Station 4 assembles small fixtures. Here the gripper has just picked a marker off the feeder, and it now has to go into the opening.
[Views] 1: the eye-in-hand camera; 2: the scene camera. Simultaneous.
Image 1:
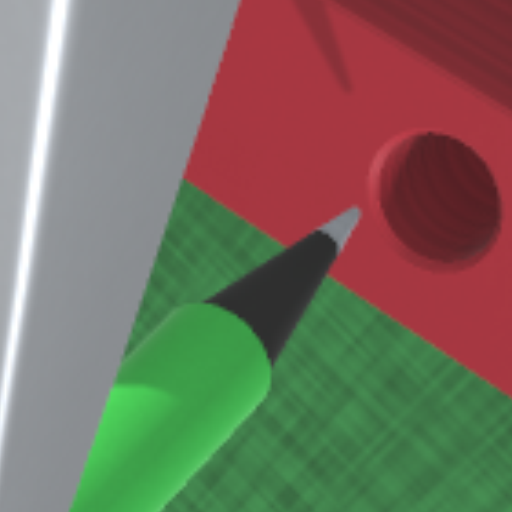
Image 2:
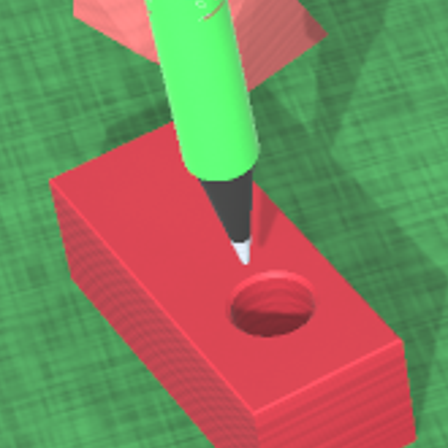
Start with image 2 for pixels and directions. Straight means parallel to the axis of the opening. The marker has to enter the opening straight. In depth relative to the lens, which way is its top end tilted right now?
Toward the lens
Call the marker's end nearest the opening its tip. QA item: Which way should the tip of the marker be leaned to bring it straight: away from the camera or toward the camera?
The tip should be leaned 6° toward the camera.
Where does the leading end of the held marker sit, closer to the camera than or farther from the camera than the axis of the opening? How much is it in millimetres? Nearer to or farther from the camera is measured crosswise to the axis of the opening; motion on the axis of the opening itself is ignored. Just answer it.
4.3 mm farther
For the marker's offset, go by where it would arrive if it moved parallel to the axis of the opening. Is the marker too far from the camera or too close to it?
Too far from the camera, by 4.3 mm.
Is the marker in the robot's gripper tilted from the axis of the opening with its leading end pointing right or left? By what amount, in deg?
2° right
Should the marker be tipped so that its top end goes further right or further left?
right
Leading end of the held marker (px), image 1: (355, 212)
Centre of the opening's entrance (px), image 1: (433, 201)
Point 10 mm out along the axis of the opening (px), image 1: (383, 241)
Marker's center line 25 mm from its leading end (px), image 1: (233, 339)
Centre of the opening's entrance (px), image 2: (271, 303)
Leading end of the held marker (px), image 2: (245, 261)
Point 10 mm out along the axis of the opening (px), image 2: (264, 262)
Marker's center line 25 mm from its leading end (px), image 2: (224, 166)
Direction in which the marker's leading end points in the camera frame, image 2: [0.08, 0.57, 0.82]
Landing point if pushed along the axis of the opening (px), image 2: (251, 290)
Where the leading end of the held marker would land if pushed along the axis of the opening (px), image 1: (390, 185)
